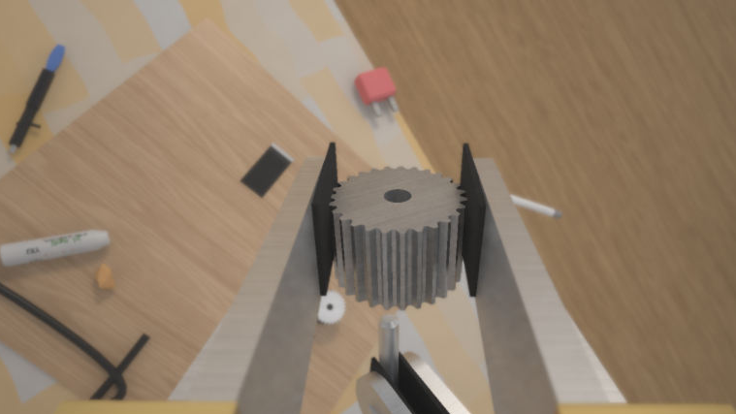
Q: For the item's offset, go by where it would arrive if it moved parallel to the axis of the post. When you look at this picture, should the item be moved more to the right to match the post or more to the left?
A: left
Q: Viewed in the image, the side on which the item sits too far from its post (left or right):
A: Right
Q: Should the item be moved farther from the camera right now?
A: Yes
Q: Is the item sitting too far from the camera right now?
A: No
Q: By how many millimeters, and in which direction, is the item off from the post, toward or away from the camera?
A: 9 mm toward the camera
